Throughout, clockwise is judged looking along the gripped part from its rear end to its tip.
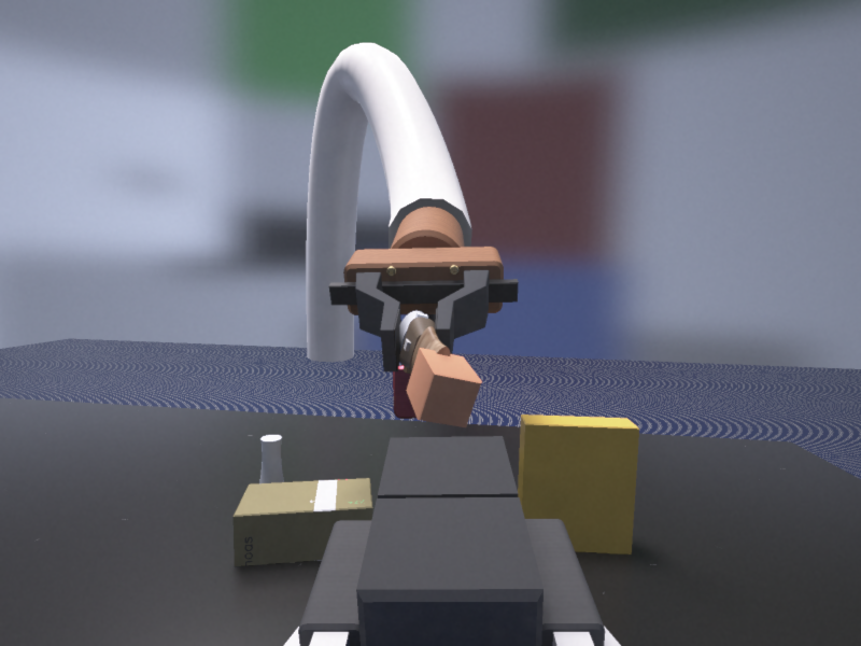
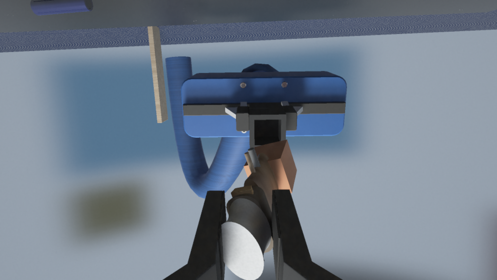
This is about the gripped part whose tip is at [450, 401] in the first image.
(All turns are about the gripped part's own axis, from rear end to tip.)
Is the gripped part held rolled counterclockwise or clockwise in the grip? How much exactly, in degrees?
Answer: Counterclockwise, 18.5°

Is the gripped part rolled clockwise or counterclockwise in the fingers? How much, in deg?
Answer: Counterclockwise, 18.5°
